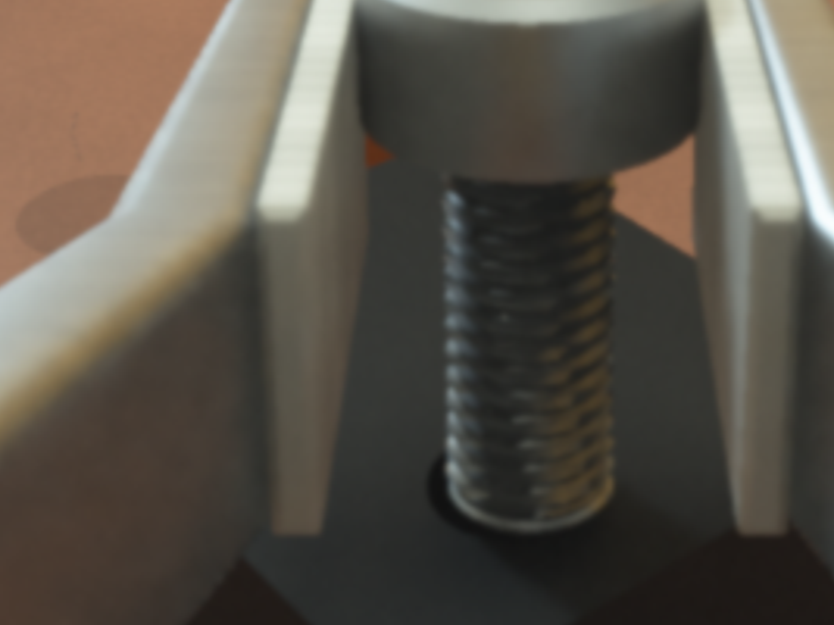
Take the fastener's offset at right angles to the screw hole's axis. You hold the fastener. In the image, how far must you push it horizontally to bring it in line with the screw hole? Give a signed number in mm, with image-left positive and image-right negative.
+0.9 mm
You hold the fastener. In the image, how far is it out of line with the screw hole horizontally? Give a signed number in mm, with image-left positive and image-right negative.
-0.9 mm
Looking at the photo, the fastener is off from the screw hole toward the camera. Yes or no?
Yes
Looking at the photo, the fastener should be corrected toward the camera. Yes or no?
No
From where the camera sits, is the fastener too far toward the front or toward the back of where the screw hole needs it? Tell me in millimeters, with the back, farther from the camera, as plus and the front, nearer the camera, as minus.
-1.4 mm
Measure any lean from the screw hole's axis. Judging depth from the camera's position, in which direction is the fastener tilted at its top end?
Away from the camera's position
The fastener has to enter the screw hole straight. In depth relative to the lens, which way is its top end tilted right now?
Away from the lens
